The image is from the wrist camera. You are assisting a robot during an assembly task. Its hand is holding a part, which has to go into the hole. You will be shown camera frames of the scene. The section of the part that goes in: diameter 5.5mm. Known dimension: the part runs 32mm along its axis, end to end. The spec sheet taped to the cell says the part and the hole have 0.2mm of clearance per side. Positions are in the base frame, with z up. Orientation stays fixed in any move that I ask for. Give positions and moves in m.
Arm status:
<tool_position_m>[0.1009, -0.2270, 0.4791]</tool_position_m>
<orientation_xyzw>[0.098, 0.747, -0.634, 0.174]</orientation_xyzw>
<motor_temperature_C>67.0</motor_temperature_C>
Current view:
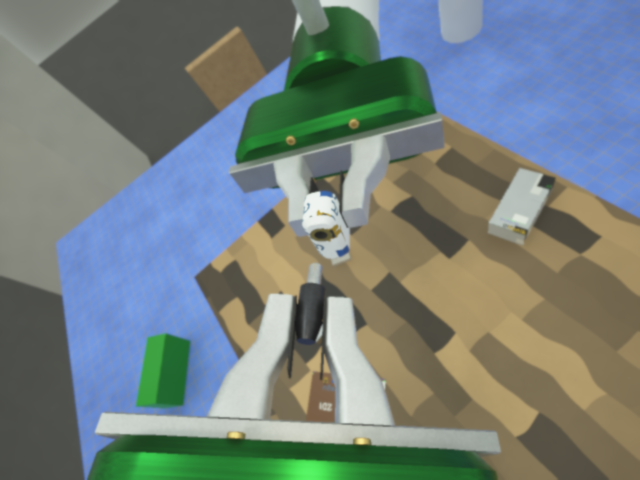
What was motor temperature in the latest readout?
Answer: 67.0 C
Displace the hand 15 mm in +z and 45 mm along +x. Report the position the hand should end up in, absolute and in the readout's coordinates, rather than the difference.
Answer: [0.1459, -0.2270, 0.4941]
